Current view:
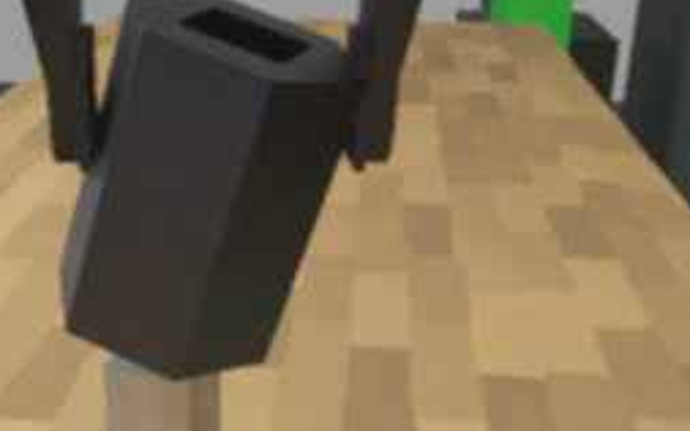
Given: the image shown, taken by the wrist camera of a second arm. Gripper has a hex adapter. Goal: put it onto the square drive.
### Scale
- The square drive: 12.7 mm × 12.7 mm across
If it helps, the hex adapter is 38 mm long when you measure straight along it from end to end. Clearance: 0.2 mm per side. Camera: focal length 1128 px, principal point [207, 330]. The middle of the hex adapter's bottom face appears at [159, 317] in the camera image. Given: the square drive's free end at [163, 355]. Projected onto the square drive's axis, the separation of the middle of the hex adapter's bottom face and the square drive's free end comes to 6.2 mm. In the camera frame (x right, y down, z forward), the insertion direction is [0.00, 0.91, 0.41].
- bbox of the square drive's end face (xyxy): [100, 330, 223, 382]
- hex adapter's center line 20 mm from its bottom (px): [202, 178]
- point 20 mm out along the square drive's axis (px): [161, 210]
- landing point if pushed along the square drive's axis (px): [160, 360]
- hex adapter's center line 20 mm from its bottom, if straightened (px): [156, 167]

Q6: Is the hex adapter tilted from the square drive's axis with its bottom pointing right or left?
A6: left

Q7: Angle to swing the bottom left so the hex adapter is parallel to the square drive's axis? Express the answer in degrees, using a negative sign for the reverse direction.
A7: -16

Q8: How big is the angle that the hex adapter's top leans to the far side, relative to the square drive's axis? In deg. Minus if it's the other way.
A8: -7

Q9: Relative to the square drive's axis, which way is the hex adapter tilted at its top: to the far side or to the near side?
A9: near side

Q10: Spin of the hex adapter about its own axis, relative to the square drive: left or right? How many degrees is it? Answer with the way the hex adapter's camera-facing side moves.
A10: left, 2 deg

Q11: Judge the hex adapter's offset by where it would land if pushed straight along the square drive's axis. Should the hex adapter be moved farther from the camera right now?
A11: Yes
